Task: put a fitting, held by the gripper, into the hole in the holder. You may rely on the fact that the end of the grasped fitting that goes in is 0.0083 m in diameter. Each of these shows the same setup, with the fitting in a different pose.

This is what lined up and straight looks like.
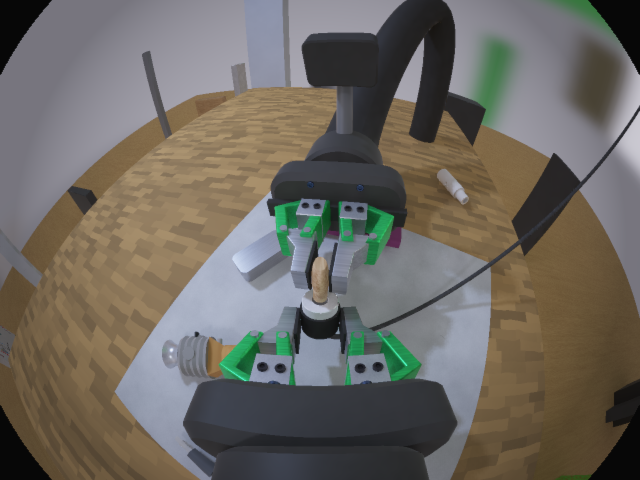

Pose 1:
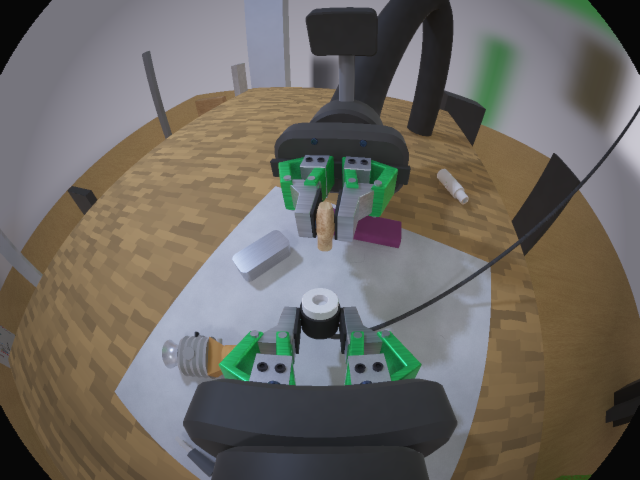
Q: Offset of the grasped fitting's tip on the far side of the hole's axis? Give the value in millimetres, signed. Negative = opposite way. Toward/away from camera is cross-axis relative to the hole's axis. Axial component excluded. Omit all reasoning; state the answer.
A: +10.7
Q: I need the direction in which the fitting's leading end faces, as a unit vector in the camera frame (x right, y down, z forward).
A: [-0.01, 0.89, 0.46]
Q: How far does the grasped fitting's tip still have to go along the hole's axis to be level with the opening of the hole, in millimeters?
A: 29.5 mm

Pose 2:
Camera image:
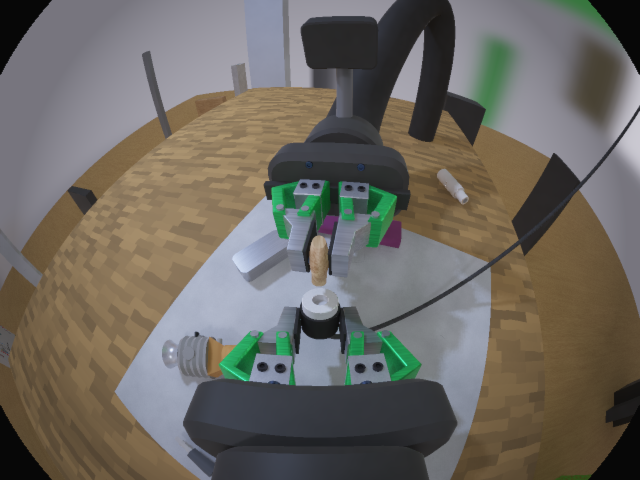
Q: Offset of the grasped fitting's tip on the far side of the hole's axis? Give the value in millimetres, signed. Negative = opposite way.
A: -2.4
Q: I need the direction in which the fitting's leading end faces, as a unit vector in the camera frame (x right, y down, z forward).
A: [0.00, 0.88, 0.47]
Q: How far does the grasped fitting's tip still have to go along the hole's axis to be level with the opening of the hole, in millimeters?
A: 15.5 mm

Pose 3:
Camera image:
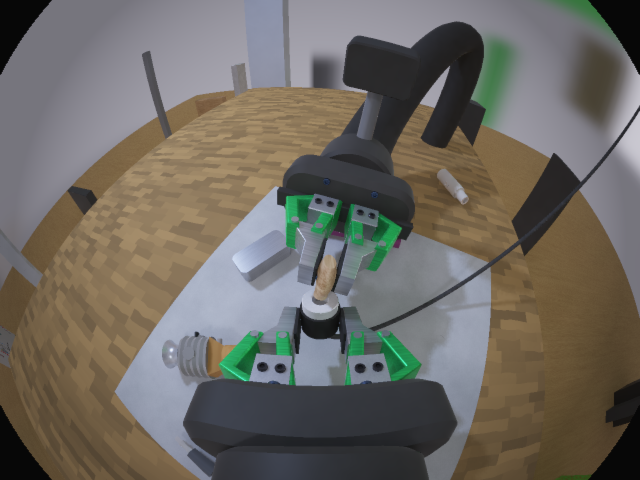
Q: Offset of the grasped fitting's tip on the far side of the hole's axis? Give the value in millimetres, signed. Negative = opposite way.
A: +0.4
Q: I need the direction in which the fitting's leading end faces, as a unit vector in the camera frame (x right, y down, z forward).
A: [-0.21, 0.86, 0.47]
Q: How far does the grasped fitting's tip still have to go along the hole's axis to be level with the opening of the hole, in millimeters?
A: 2.7 mm

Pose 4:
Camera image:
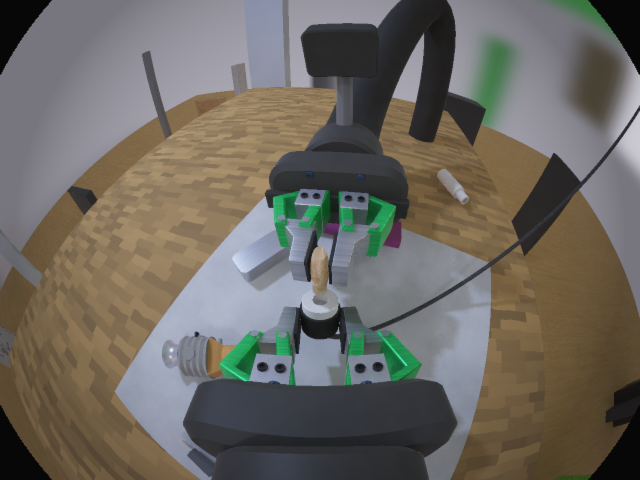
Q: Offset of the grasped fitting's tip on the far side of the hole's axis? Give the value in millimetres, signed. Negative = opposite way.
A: -2.0
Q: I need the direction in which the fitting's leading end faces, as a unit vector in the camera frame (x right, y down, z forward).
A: [0.00, 0.88, 0.47]
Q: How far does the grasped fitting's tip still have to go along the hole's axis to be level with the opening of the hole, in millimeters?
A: 8.7 mm
